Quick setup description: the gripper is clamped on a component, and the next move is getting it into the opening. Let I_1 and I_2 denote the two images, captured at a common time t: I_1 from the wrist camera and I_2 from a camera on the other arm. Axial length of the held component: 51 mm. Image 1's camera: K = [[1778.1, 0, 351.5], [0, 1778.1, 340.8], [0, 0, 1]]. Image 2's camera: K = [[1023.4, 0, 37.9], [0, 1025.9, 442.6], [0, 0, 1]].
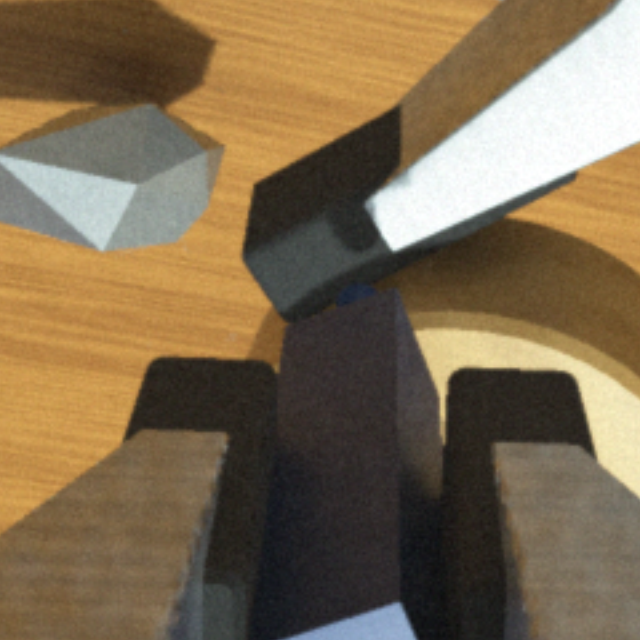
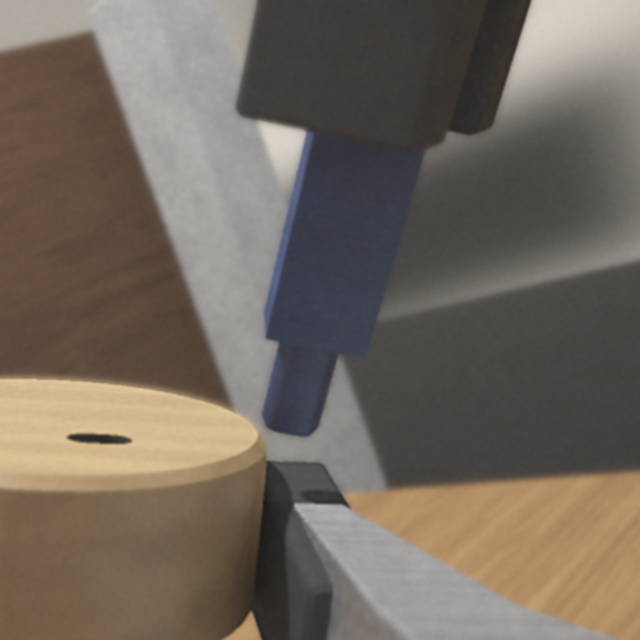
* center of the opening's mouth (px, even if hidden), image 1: (515, 464)
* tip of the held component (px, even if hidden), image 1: (364, 312)
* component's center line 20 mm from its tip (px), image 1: (360, 426)
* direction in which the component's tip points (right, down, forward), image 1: [0.02, -0.37, 0.93]
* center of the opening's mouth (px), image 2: (99, 438)
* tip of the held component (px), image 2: (287, 429)
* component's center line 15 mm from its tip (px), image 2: (329, 268)
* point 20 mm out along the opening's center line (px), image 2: (111, 203)
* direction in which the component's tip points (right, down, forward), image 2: [-0.13, 0.89, 0.43]
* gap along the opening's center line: 0.07 cm
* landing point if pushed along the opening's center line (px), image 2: (287, 437)
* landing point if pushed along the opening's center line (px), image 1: (365, 307)

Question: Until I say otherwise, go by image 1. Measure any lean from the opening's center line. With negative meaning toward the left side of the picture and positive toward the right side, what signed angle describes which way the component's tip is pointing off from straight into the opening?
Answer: -6°

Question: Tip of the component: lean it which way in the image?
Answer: Right

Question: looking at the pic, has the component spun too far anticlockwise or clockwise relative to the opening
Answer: clockwise

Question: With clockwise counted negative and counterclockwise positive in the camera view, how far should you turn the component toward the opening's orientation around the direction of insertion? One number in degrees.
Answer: +4°

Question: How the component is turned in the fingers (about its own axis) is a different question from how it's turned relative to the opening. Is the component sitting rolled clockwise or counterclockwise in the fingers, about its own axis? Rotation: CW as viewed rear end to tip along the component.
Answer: counterclockwise

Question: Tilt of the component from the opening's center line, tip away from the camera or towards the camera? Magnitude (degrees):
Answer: 12° away

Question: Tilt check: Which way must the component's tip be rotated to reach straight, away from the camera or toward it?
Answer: The tip must be rotated 12° toward the camera.

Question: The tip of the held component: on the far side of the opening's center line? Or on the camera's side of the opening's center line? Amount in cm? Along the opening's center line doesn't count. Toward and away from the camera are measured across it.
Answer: 1.15 cm to the camera's side
